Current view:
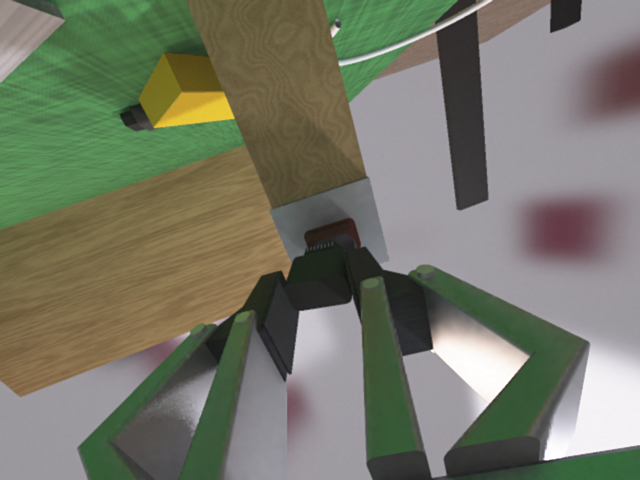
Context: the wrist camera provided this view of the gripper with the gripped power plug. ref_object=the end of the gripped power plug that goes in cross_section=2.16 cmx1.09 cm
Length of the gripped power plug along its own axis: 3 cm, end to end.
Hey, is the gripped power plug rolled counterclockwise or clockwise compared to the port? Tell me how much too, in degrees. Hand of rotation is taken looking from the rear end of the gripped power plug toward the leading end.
clockwise, 1°
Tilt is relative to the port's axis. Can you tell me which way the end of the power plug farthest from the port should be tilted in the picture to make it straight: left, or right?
Right
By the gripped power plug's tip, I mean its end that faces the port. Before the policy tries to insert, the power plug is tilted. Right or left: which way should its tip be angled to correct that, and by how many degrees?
Left, 6 degrees
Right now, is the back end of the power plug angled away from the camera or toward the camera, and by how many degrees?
Away from the camera, 9 degrees
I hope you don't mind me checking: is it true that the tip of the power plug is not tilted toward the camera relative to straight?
No
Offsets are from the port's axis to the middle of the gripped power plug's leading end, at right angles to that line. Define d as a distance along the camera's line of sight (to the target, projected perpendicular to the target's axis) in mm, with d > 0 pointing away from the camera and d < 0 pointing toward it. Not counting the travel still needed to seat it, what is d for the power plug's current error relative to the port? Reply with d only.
1.3
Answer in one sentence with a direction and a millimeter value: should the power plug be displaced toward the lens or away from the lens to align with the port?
It should be displaced 1.3 mm toward the lens.
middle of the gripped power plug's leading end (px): (323, 253)
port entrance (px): (333, 248)
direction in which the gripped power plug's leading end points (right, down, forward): [0.09, -0.51, 0.86]
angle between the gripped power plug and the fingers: 10°
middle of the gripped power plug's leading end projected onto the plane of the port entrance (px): (323, 251)
